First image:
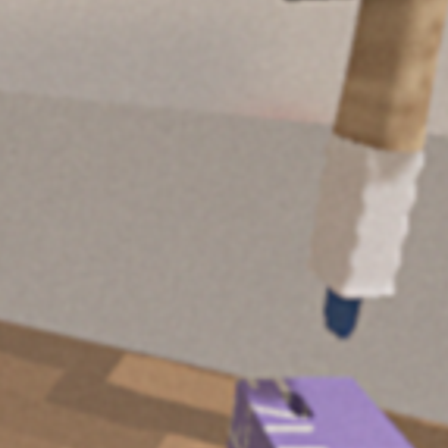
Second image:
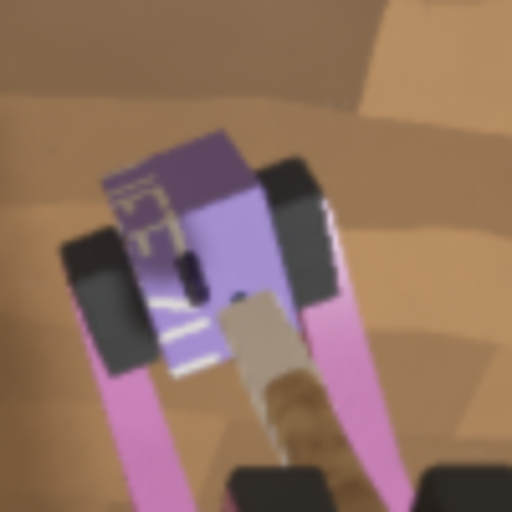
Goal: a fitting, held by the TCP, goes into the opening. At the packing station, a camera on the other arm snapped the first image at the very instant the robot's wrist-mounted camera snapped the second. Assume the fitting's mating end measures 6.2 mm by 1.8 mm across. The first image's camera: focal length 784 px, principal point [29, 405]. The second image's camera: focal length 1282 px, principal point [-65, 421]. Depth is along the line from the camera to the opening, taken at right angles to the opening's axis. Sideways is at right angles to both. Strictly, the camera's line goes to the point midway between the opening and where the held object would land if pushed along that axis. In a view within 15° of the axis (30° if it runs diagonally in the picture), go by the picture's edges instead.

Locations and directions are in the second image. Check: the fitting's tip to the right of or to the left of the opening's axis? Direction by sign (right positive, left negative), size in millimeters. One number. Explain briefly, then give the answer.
Tip at [242, 309], opening at [193, 279]
Gap along the axis ≈ 9.1 mm
Pushed straight in, it lands at [220, 267]
Its miss has a component of 30.0 px right
Scale that way ≈ 9.63 px/mm
Offset = 30.0 / 9.63 = 3.1 mm
=> +3.1

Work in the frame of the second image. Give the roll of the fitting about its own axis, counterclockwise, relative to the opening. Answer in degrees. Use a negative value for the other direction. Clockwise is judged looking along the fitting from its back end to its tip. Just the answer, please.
+5

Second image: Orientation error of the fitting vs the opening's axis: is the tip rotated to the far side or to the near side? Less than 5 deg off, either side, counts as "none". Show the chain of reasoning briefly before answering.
Tip at [242, 309]
30 mm back along its center line: [339, 490]
If it were straight, that would be at [338, 487]
The difference has a component of 2.7 px to the far side
At about 9.29 px/mm, that's 2.7 / 9.29 = 0.3 mm
Its back end leans asin(0.3 / 30) = 1° that way, so its tip points to the near side
=> none
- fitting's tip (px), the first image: [336, 332]
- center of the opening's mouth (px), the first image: [296, 404]
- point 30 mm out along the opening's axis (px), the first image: [343, 140]
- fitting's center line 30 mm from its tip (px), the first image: [394, 41]
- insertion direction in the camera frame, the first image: [0.00, 0.89, 0.46]
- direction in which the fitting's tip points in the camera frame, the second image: [-0.06, -0.56, 0.82]
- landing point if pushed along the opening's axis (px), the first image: [322, 403]

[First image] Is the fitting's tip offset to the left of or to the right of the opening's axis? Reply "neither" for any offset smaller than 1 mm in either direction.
right

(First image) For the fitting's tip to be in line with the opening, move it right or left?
left
